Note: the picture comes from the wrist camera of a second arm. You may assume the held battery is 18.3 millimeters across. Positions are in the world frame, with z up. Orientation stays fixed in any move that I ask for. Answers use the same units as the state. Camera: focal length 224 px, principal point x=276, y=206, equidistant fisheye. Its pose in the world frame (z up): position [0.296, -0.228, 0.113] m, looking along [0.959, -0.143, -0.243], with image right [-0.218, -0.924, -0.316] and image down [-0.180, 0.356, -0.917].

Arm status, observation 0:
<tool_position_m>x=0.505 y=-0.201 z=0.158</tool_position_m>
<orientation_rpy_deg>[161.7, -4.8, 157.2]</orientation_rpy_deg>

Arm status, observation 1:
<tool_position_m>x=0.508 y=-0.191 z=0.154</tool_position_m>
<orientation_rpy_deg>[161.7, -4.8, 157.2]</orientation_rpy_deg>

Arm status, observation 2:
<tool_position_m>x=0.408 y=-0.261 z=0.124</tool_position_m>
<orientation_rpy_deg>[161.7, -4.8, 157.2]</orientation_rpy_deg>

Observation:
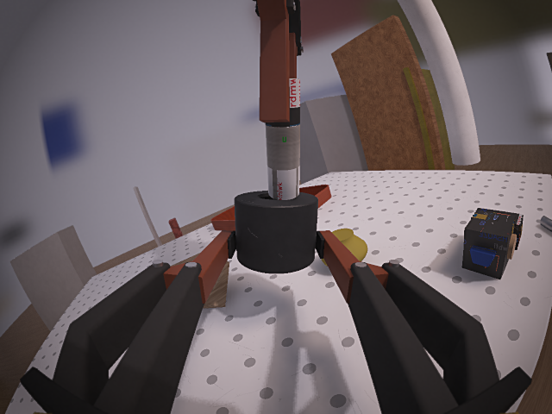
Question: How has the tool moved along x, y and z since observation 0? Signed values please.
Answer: x=-0.097 y=-0.060 z=-0.034
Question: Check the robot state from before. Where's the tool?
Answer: x=0.408 y=-0.261 z=0.124
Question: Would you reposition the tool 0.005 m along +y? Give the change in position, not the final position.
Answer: x=0.000 y=0.005 z=0.000
